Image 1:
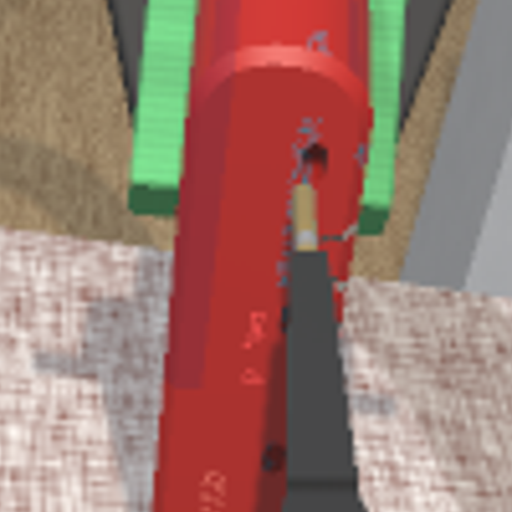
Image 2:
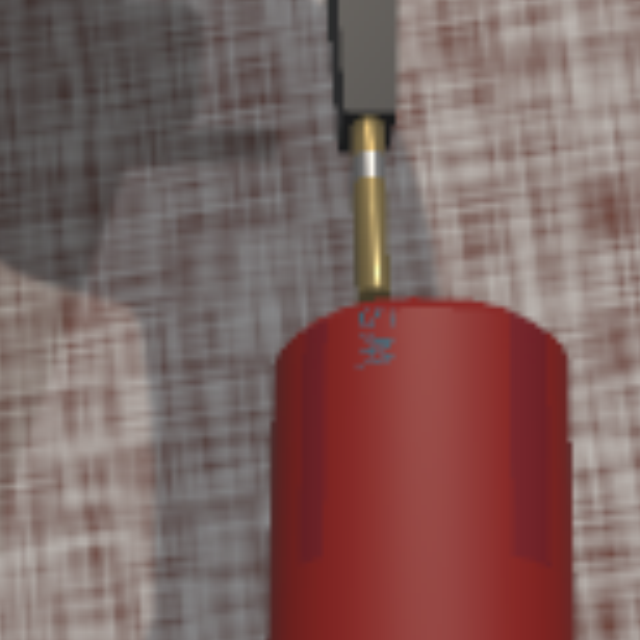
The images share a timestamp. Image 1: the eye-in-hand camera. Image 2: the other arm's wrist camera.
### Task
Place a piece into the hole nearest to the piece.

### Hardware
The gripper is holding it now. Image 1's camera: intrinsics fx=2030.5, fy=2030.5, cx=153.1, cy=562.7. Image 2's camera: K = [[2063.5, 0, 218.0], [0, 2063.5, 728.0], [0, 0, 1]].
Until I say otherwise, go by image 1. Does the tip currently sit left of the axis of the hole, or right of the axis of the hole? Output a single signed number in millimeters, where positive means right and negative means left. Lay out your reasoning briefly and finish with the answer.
Tip at (303, 199), hole at (314, 163)
Gap along the axis ≈ 5.8 mm
Pushed straight in, it lands at (303, 168)
Its miss has a component of 10.5 px left
Scale that way ≈ 9.88 px/mm
Offset = 10.5 / 9.88 = 1.1 mm
=> -1.1

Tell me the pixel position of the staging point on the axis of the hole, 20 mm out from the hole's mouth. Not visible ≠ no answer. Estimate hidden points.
(313, 277)

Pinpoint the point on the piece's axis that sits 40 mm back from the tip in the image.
(318, 459)

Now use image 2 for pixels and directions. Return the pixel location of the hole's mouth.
(357, 375)

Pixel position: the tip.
(373, 301)

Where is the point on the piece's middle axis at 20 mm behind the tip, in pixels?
(363, 42)

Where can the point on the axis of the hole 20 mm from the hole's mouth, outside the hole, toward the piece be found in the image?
(360, 109)

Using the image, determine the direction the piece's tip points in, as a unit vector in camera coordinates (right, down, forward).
[0.01, 0.96, -0.28]

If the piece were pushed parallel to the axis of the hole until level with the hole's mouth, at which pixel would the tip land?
(372, 380)
